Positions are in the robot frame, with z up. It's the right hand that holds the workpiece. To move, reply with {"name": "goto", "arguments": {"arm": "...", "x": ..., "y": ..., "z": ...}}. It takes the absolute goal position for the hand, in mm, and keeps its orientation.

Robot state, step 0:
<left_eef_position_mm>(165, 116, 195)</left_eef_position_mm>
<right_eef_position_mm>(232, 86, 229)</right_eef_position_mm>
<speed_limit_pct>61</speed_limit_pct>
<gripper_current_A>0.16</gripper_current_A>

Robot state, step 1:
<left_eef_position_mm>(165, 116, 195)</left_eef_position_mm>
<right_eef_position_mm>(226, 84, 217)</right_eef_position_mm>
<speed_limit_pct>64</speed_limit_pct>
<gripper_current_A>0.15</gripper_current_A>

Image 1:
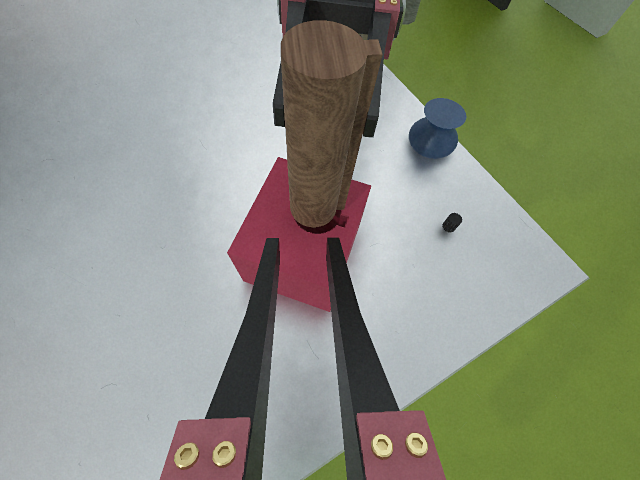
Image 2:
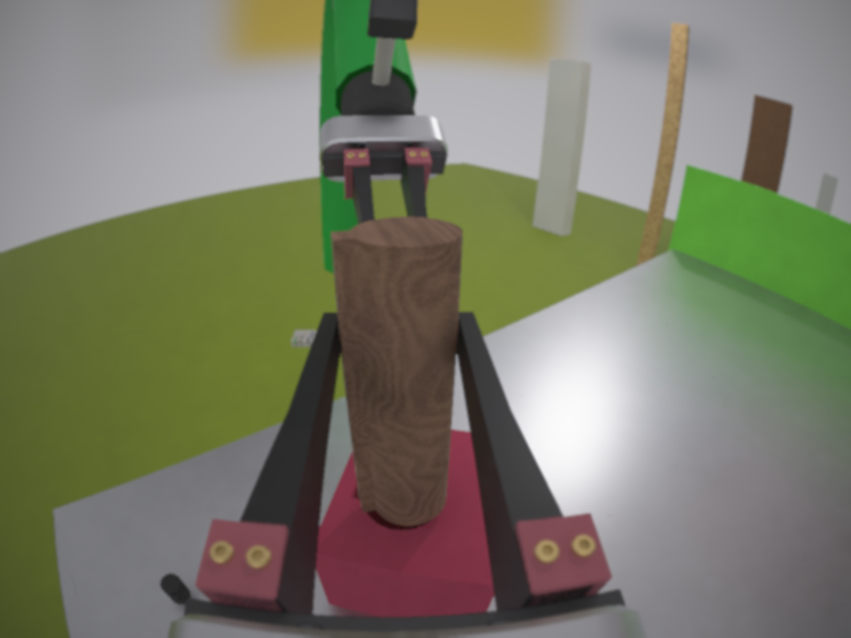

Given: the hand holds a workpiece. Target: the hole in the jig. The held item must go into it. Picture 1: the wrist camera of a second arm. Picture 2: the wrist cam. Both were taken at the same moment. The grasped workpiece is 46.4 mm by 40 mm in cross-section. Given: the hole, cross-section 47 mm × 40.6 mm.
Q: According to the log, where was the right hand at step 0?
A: (232, 86, 229)
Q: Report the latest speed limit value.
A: 64%
